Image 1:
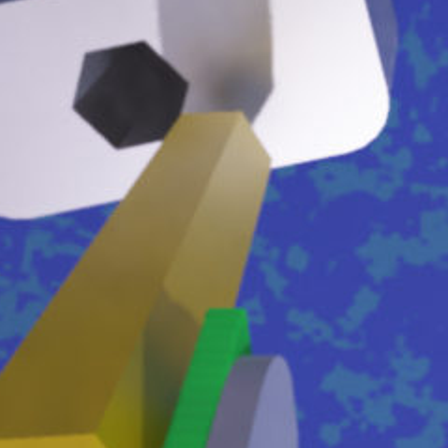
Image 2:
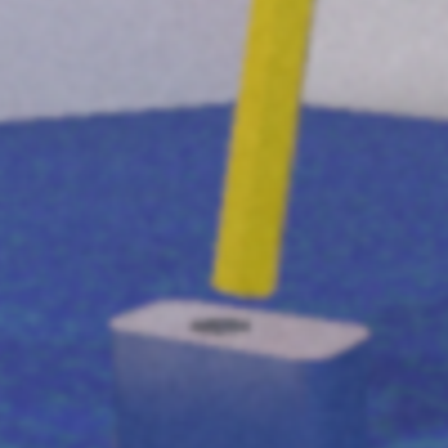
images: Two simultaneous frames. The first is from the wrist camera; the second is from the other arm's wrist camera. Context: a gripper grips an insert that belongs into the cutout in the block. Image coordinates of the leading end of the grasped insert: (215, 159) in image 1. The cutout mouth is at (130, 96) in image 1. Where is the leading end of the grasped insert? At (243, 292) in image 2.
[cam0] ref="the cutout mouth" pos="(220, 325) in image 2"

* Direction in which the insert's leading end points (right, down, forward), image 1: [-0.13, -0.20, 0.97]
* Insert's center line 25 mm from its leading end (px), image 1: (192, 209)
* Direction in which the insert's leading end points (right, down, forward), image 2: [-0.13, 0.98, 0.18]
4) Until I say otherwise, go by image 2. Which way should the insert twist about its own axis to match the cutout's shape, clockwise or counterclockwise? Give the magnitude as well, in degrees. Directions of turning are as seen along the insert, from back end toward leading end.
11° counterclockwise
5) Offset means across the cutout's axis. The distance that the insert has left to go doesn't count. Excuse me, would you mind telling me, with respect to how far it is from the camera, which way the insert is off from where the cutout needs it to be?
Too near the camera
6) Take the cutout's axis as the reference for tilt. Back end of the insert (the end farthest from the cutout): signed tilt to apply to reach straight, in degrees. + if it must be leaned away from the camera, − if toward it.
-3°
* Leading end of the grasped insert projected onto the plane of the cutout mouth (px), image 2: (244, 340)
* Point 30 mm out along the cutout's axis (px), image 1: (66, 179)
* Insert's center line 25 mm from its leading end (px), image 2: (260, 172)
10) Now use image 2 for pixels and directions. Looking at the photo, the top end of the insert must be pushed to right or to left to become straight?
left
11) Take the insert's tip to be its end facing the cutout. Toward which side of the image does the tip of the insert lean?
Left
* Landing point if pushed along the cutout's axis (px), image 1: (229, 132)
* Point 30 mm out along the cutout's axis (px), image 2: (217, 190)
